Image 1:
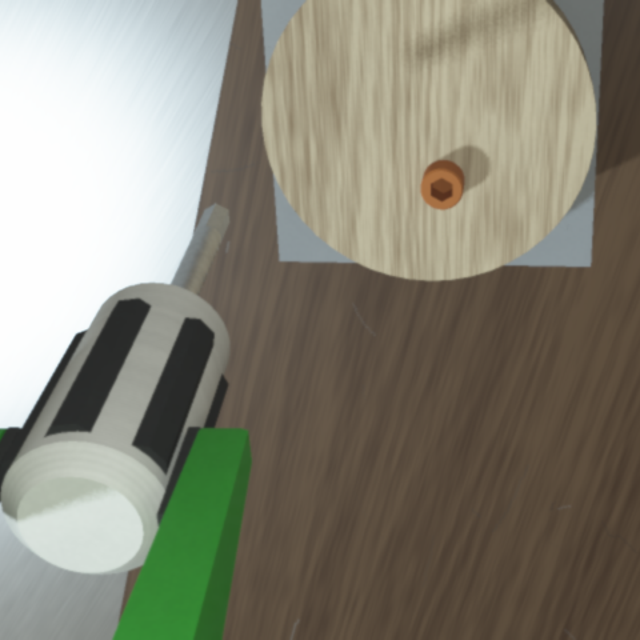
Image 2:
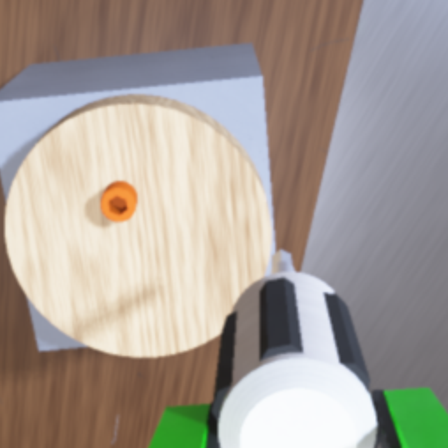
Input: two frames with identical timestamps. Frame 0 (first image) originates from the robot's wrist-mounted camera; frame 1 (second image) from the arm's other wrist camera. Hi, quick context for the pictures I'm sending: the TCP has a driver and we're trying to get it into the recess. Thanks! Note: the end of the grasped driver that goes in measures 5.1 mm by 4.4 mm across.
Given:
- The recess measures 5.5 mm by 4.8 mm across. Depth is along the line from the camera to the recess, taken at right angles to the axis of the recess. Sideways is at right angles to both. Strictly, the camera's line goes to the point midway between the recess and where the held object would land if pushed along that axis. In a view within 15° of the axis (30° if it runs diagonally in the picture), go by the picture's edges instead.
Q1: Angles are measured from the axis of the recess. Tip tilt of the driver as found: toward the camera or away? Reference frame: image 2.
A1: As found, the tip is tilted 5° away from the camera.
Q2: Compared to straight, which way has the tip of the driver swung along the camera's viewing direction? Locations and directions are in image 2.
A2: Away from the camera
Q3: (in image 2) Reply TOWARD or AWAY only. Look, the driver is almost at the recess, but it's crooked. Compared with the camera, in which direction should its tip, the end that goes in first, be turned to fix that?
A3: TOWARD
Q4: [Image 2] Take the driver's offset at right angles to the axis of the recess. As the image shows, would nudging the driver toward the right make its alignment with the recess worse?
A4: Yes
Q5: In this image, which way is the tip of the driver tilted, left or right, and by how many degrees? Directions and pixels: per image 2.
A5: Right, 3 degrees
